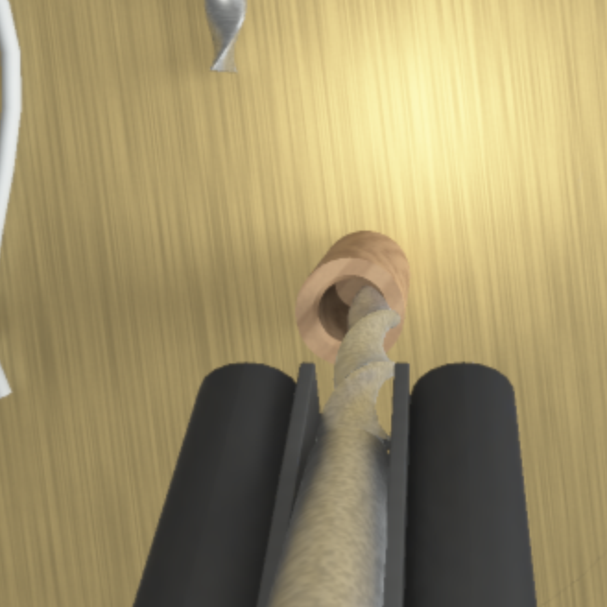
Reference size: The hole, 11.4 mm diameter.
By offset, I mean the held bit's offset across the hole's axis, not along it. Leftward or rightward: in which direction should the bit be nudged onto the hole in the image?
Leftward
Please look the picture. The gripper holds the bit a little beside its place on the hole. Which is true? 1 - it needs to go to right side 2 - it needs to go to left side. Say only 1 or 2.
2
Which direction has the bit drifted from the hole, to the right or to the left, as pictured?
It has drifted to the right.
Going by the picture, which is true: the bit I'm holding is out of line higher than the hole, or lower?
higher
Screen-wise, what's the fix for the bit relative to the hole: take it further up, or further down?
Take it further down on the screen.
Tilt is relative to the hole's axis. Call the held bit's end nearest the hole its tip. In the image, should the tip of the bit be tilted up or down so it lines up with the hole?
down
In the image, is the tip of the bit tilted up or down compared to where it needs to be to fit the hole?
up
